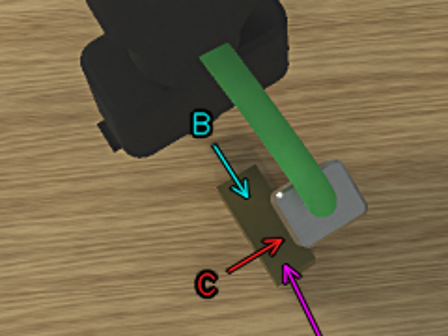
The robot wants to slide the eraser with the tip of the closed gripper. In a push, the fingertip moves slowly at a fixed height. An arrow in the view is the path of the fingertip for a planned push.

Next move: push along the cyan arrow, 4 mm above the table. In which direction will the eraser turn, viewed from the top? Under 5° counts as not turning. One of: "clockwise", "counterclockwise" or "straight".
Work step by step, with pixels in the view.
The push goes from (214, 145) to (246, 196).
In the view, it goes mostly down.
The center of mass is at (266, 225).
The push's line passes through the center of mass.
Pushing down, through the center of mass, slides it with almost no turn.
Answer: straight
